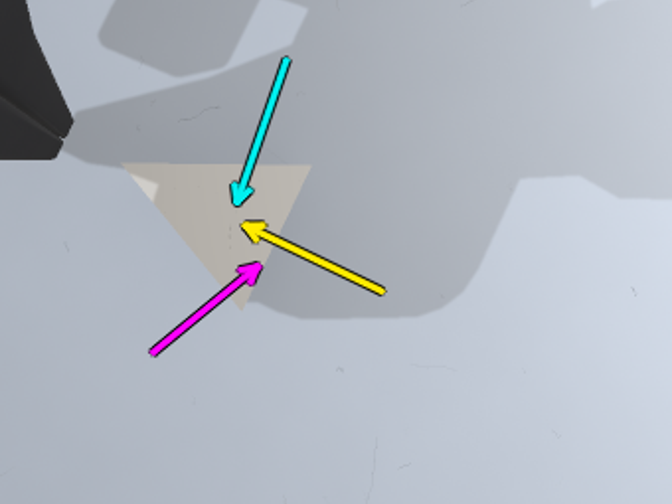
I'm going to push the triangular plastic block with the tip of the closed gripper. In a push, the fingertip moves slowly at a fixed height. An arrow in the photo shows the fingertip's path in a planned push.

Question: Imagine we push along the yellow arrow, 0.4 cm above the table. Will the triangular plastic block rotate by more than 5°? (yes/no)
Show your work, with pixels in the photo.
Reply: The push goes from (381, 291) to (245, 225).
In the photo, it goes mostly left.
The center of mass is at (223, 215).
The push's line passes through the center of mass.
Pushing left, through the center of mass, slides it with almost no turn.
Answer: no
